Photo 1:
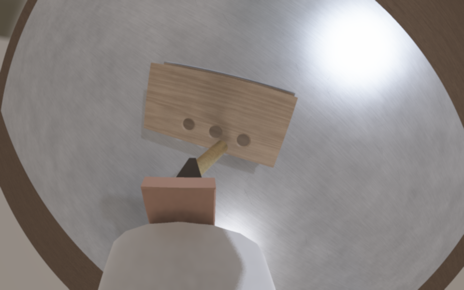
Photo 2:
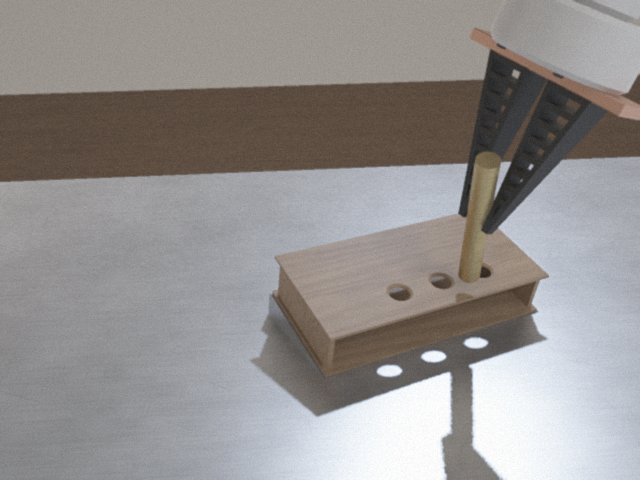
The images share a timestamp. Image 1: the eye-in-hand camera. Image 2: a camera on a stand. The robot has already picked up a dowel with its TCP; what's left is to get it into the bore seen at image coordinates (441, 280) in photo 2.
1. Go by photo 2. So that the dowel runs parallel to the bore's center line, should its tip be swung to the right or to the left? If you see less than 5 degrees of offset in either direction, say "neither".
neither
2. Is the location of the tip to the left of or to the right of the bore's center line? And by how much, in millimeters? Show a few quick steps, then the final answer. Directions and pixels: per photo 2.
Tip at (468, 274), bore at (441, 280)
Gap along the axis ≈ 8.3 mm
Pushed straight in, it lands at (465, 285)
Its miss has a component of 24.6 px to the right
Scale that way ≈ 1.77 px/mm
Offset = 24.6 / 1.77 = 13.9 mm
Answer: 13.9 mm right
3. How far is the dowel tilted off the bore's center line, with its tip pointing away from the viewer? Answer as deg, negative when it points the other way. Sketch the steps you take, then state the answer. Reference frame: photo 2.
If it were straight, the dowel would be seen about 52° from end-on
It's seen about 39° from end-on
Its back end leans 52 - 39 = 13° toward the viewer, so its tip points away from the viewer
Answer: 13
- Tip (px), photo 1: (221, 146)
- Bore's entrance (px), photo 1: (214, 132)
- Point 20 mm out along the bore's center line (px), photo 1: (208, 139)
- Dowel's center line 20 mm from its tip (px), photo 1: (211, 155)
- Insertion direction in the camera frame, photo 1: [0.18, -0.36, 0.91]
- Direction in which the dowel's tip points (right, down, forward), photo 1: [0.40, -0.40, 0.82]
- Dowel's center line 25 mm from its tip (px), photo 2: (473, 245)
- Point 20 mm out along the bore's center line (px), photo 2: (448, 253)
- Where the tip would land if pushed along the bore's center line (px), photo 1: (223, 143)
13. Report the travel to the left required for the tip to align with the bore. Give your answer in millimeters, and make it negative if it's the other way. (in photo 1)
8.8
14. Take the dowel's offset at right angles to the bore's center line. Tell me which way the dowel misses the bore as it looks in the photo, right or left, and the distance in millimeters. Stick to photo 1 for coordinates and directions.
Right, 8.8 millimeters
